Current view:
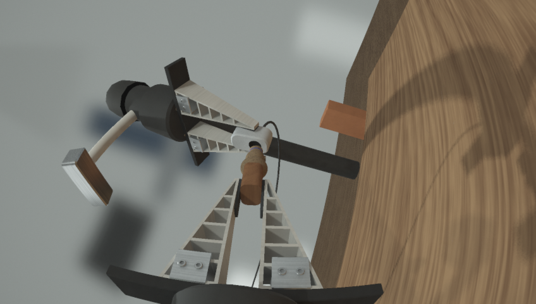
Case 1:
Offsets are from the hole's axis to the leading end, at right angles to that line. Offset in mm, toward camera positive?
6 mm
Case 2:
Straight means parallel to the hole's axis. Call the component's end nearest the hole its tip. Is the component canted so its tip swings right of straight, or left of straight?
Left
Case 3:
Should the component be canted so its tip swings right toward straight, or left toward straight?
Right
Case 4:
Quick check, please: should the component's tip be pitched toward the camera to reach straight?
Yes
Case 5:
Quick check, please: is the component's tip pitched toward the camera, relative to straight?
No
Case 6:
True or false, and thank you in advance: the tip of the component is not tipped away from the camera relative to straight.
False
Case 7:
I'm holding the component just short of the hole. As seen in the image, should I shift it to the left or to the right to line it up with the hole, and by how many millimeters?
To the left, 3 mm
